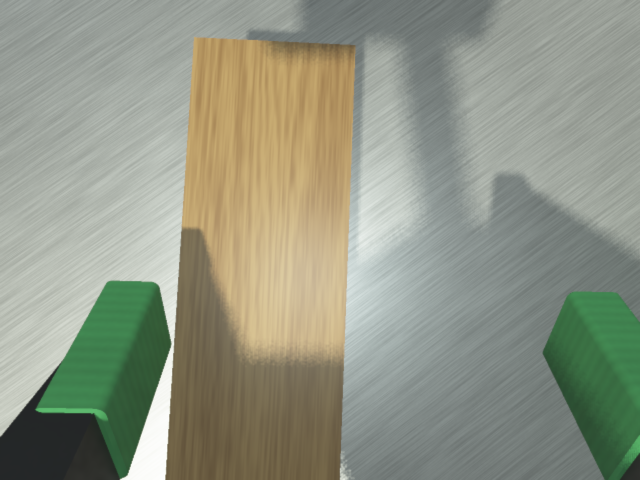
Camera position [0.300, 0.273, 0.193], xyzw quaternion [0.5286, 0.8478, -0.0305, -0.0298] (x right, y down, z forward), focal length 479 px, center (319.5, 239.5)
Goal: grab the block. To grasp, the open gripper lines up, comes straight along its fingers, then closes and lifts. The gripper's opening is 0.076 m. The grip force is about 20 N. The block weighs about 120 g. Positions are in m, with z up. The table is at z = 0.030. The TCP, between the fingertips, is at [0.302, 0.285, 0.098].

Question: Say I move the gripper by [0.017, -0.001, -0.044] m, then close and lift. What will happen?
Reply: It's held firmly, and lifts cleanly.
